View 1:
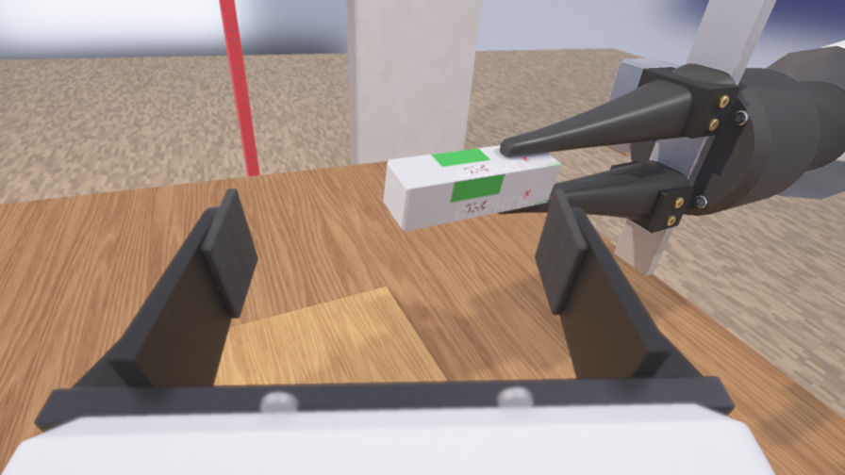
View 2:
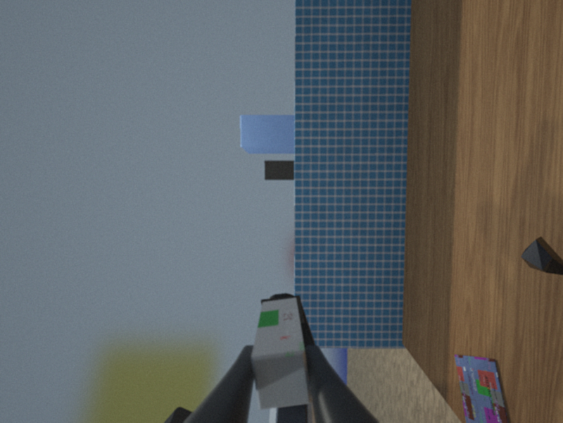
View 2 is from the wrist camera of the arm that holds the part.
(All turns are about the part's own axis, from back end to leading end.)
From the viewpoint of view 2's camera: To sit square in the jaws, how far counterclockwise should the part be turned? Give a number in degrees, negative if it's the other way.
-8
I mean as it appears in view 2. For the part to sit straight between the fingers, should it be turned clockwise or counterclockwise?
clockwise
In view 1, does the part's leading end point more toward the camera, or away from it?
toward
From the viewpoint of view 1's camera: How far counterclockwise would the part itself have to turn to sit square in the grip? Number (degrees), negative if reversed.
8
